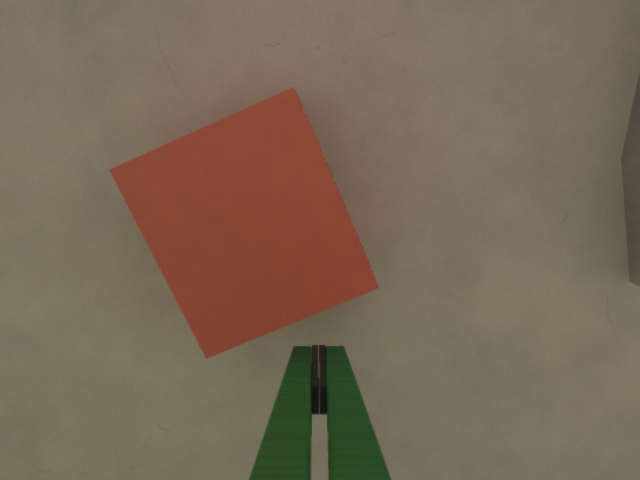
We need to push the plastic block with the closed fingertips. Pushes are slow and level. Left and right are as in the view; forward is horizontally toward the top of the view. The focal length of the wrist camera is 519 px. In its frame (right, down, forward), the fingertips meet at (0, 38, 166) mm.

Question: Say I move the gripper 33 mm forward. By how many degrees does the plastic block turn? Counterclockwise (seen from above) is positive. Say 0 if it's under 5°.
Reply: 13

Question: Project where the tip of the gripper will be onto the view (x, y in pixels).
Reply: (317, 258)

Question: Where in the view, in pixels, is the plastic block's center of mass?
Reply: (254, 220)

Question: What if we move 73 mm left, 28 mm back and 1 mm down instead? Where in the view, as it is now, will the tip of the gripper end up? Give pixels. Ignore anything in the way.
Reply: (100, 434)

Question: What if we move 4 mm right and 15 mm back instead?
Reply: (330, 399)

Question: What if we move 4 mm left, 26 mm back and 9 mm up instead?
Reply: (307, 446)
